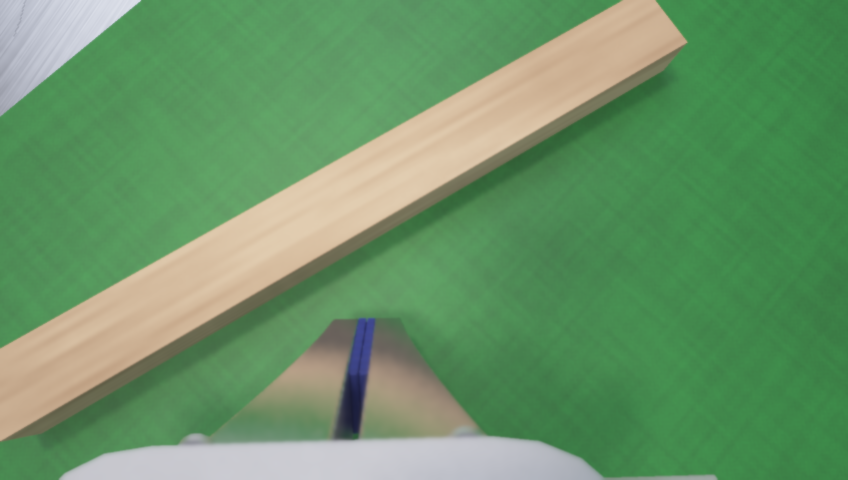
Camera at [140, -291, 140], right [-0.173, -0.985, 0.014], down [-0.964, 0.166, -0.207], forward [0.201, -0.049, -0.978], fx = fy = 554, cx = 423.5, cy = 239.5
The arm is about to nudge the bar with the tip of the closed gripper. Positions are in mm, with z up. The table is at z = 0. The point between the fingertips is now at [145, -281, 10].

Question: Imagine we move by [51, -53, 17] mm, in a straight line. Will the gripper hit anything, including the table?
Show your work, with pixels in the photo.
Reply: Path of the gripper's tip: [368, 344] to [559, 71]
Height above the table: 10 mm to 27 mm
Nothing is in the way.
Answer: No

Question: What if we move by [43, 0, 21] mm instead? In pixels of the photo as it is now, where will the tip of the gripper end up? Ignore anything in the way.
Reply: [328, 134]
